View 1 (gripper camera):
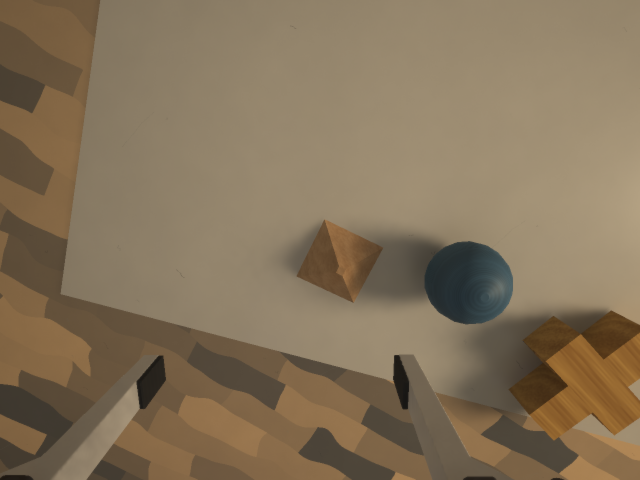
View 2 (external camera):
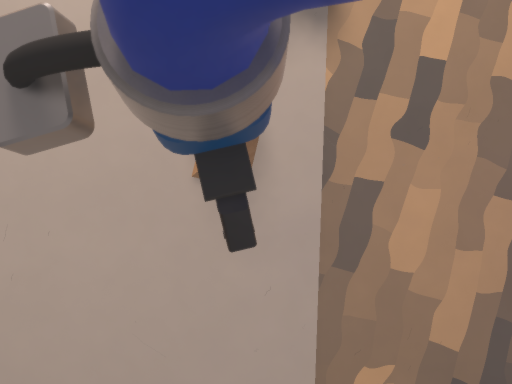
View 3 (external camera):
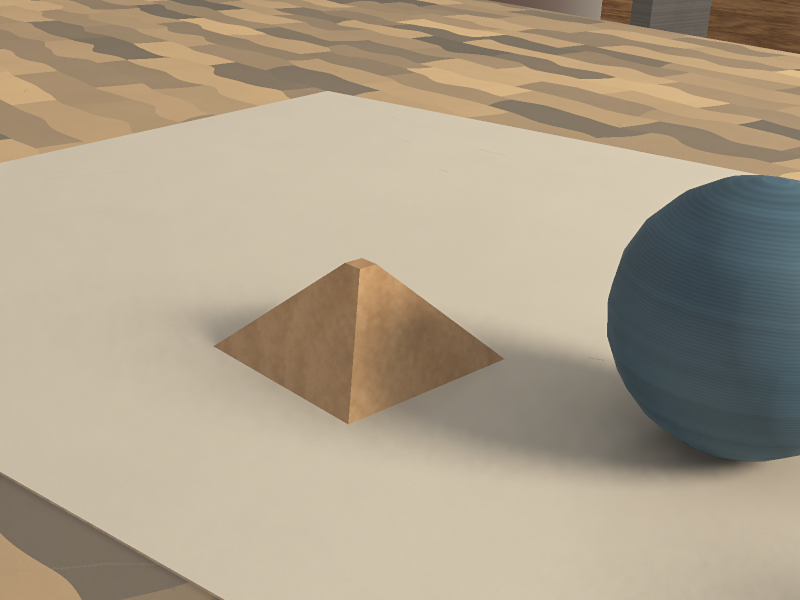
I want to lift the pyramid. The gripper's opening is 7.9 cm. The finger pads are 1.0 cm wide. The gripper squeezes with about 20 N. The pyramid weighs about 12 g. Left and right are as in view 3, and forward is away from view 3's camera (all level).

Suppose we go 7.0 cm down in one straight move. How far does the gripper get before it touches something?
All the way
